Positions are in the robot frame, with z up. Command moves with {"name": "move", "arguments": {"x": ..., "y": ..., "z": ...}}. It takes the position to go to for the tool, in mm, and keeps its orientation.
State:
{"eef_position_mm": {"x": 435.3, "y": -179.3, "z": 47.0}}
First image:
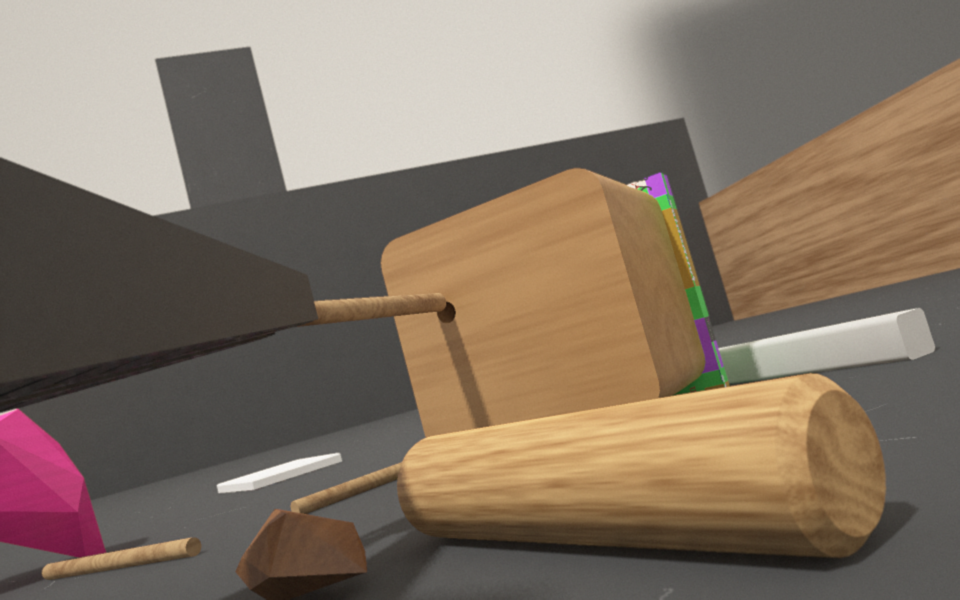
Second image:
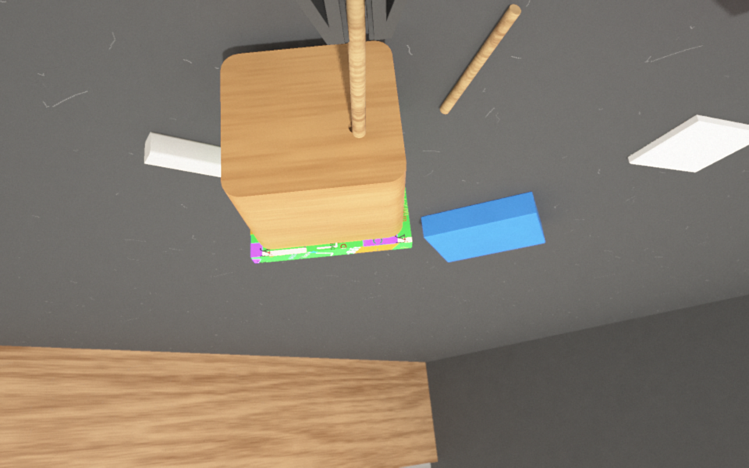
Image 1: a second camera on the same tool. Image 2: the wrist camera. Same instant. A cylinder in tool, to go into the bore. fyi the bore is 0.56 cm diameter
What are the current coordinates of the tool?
{"x": 435.3, "y": -179.3, "z": 47.0}
